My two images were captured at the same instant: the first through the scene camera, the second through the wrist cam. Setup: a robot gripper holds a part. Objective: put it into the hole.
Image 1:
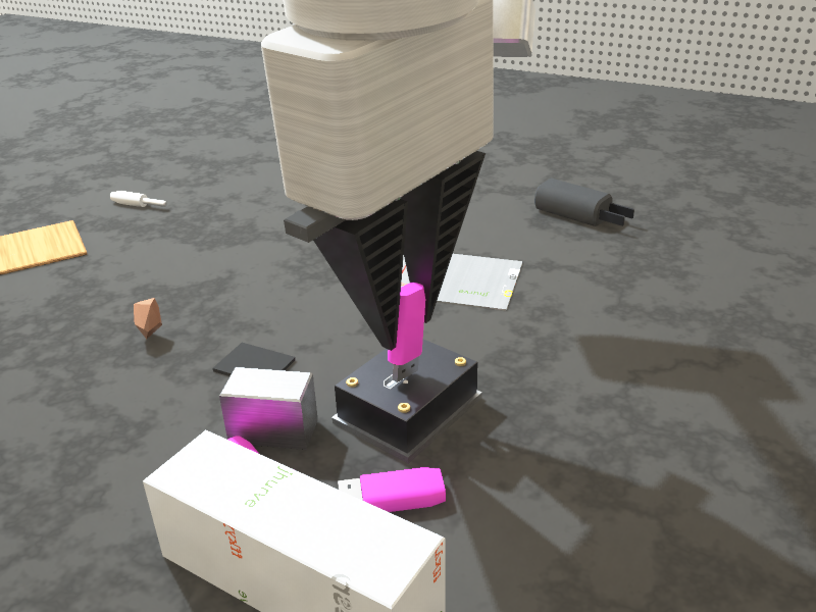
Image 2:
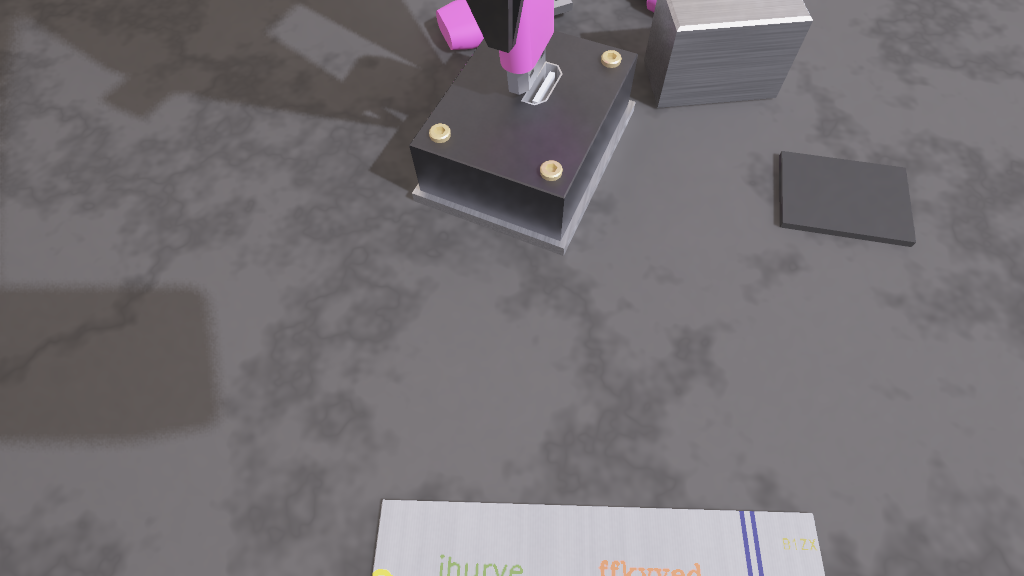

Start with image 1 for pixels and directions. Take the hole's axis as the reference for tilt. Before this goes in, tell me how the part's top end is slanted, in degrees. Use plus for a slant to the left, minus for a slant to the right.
-5°
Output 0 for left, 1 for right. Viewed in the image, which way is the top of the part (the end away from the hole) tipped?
1
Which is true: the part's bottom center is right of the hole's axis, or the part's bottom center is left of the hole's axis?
Right
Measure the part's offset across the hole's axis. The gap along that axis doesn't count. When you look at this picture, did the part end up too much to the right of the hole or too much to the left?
right
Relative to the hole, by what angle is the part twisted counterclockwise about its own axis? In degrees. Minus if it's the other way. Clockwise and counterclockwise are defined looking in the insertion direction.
-1
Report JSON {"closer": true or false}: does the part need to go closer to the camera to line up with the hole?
{"closer": false}
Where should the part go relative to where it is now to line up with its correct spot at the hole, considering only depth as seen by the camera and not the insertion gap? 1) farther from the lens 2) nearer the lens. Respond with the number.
1
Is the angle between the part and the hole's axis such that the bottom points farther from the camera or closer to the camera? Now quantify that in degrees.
Closer, 6°
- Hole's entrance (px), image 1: (396, 377)
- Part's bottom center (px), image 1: (403, 375)
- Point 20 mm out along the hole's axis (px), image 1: (394, 339)
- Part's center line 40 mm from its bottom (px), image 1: (408, 290)
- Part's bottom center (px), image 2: (529, 73)
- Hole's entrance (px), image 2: (544, 84)
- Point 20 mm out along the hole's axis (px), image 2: (546, 13)
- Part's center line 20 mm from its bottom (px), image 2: (525, 8)
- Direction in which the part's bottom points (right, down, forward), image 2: [0.07, 0.37, 0.93]
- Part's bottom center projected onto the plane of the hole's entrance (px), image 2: (529, 82)
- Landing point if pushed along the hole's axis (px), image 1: (403, 380)
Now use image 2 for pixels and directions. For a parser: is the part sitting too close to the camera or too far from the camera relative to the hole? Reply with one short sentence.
It is too far from the camera.
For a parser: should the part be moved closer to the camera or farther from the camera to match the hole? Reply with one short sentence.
It should be moved closer to the camera.
